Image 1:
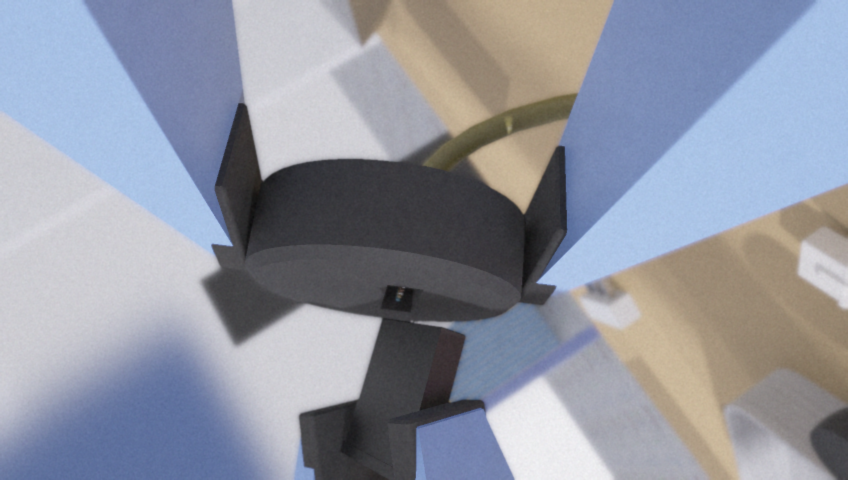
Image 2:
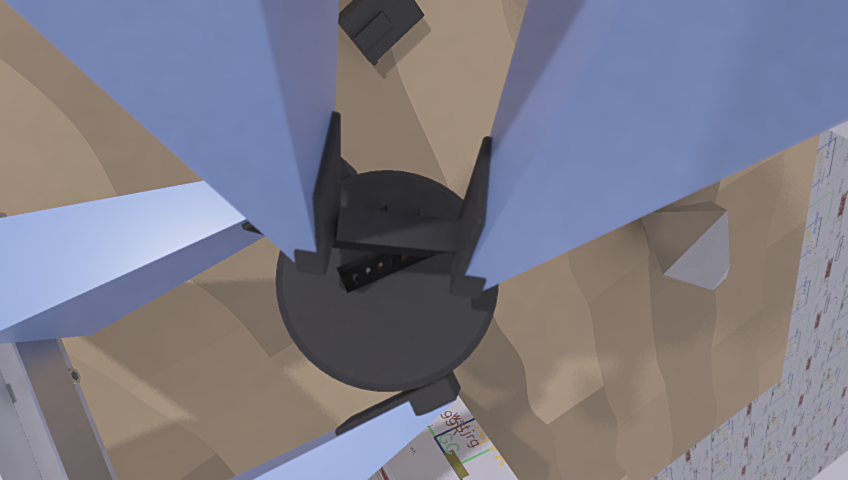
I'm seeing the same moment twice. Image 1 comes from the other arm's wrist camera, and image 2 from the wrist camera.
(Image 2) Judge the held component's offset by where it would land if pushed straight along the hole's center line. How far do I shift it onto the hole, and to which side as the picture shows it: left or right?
2.0 mm to the right

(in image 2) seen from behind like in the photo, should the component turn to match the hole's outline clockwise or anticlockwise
anticlockwise

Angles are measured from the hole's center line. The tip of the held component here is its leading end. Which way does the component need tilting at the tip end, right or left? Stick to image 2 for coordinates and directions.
Right

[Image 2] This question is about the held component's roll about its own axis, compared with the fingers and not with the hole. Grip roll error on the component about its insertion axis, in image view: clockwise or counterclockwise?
counterclockwise

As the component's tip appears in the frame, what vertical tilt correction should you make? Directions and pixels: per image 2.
Tip tilted down

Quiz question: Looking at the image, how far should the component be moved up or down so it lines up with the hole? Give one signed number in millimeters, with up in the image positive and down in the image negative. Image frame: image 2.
-4.0 mm
